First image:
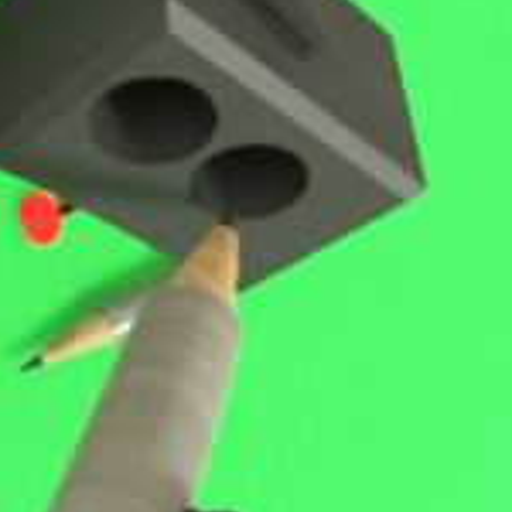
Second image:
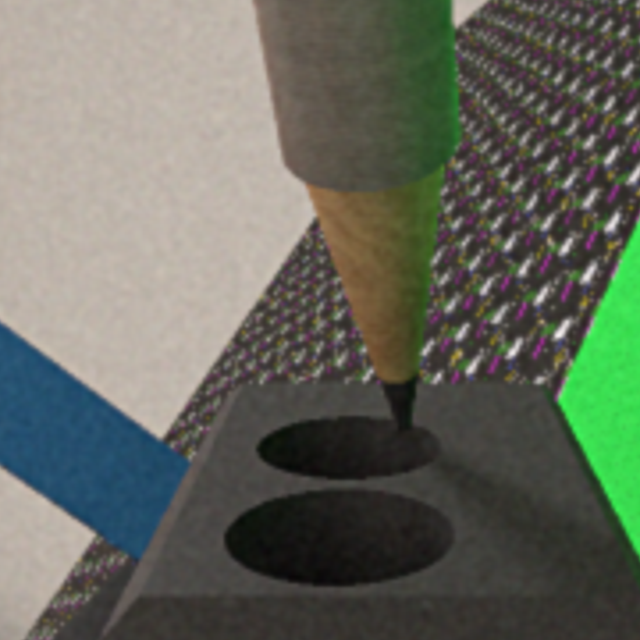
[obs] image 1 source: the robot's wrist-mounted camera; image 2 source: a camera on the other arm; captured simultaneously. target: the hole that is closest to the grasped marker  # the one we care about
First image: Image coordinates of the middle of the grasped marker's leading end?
(232,212)

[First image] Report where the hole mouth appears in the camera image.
(248,184)

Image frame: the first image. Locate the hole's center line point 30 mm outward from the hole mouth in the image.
(268,359)

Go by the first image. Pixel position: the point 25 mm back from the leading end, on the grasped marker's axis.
(199,300)

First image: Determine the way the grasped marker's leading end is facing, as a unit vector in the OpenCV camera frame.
[0.28, -0.54, 0.79]

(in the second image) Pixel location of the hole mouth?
(350,445)

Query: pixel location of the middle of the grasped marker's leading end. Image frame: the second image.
(404,426)

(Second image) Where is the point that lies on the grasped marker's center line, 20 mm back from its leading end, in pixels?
(385,266)

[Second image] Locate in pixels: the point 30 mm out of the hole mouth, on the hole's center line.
(347,130)

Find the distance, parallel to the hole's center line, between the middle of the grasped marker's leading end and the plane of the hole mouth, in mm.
1.2 mm

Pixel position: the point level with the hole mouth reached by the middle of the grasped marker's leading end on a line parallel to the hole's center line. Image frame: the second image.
(404,437)

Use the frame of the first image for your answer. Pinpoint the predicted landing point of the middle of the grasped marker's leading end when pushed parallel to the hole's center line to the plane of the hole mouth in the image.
(232,206)

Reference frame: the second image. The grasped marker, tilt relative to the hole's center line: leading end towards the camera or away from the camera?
Away

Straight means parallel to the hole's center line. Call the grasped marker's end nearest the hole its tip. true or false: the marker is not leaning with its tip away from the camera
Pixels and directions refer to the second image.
false

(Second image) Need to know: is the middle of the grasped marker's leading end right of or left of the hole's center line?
Right

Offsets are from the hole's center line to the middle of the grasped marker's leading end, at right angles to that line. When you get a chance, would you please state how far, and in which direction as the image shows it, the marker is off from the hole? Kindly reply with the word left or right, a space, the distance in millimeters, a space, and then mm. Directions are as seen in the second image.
right 5.3 mm

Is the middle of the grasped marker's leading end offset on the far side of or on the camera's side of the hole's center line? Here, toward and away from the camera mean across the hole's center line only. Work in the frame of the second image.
Far side

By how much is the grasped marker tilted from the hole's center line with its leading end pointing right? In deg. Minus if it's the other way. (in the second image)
6
